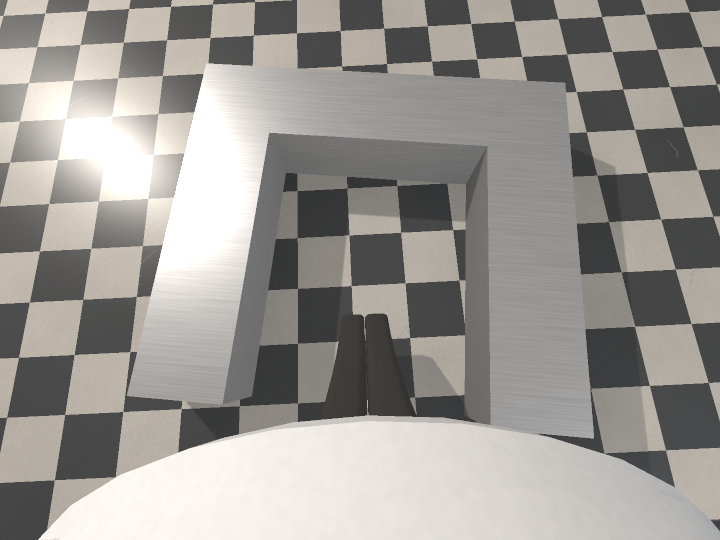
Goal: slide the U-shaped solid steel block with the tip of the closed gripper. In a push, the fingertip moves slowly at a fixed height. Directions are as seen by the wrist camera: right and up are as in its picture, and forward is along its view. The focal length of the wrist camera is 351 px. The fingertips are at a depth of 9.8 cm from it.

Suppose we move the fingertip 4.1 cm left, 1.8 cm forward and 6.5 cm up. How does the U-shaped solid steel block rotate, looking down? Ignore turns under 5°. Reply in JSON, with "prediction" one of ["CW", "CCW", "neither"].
{"prediction": "CW"}

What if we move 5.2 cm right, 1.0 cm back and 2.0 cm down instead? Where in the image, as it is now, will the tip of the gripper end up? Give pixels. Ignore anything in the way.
[570, 417]
